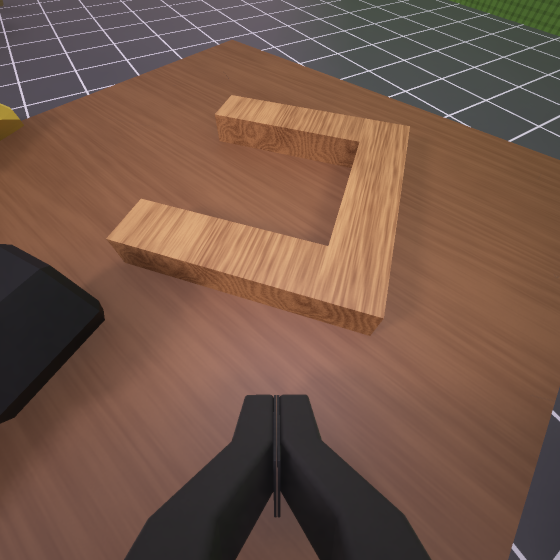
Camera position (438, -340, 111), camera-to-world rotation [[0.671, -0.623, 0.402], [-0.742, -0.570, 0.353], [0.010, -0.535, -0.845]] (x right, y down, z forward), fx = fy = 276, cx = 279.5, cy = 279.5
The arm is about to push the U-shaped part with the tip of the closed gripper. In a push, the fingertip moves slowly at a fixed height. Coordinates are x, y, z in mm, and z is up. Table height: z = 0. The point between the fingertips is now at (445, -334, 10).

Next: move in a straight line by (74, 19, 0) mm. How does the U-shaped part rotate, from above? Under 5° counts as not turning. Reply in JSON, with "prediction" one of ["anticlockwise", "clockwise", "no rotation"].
{"prediction": "anticlockwise"}

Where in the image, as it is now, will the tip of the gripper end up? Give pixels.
(355, 257)
